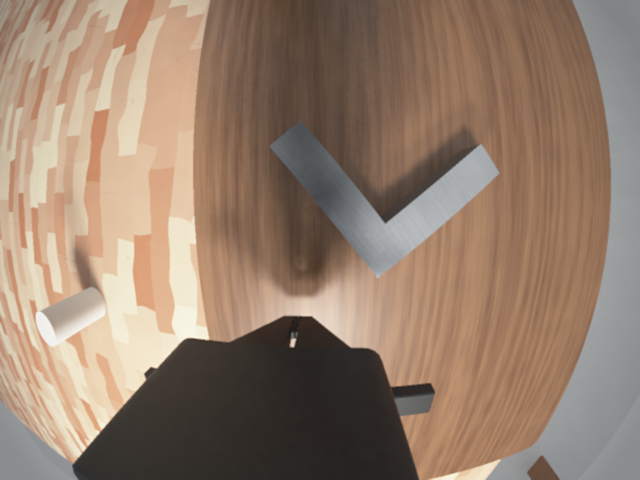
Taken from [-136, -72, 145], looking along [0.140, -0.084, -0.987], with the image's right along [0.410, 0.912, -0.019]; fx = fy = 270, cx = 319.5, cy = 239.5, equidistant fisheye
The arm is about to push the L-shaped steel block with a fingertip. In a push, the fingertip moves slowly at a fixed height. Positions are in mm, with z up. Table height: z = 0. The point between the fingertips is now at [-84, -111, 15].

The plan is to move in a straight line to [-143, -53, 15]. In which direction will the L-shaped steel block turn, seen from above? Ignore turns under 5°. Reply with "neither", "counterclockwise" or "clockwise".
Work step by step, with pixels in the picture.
The push goes from [298, 318] to [355, 168].
In the picture, it goes mostly up.
The center of mass is at [386, 197].
The push's line passes left of the center of mass.
Pushing up, left of the center of mass, turns it clockwise.
Answer: clockwise

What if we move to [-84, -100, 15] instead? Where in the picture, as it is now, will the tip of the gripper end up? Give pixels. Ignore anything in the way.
[315, 311]

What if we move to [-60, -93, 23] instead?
[347, 350]

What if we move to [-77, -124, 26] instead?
[278, 347]
